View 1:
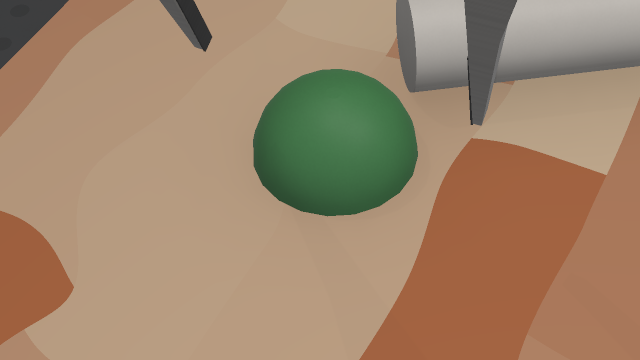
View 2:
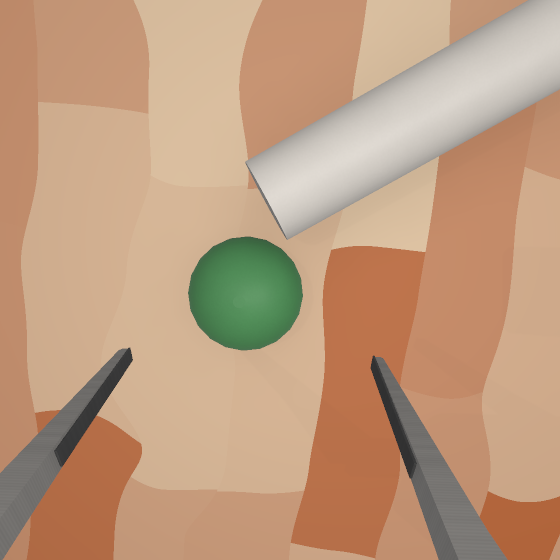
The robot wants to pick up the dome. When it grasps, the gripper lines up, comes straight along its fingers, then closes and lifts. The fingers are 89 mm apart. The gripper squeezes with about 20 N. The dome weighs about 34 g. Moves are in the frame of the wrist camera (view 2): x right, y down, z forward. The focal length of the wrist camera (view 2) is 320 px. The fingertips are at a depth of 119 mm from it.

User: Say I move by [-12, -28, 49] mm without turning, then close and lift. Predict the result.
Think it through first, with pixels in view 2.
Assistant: Open fingertips: [152, 278] and [322, 283]
Their height above the table: 3 mm
Way in: clear.
The fingers overlap it by 29 mm from their tips.
Width at the pads: 58 mm
Once gripped, the pads press on it about 10° from head-on.
Weight: about 34 g
Center of mass: [244, 296]
The pads can hold that.
Answer: It's held firmly, and lifts cleanly.

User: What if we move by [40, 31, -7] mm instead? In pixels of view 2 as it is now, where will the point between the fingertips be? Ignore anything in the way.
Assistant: [363, 451]

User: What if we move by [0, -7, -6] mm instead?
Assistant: [250, 341]

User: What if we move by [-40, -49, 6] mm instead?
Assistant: [149, 228]

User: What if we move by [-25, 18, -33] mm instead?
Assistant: [149, 455]

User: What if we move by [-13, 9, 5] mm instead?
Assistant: [218, 378]

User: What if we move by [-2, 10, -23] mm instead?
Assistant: [237, 410]

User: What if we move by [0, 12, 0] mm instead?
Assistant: [251, 388]
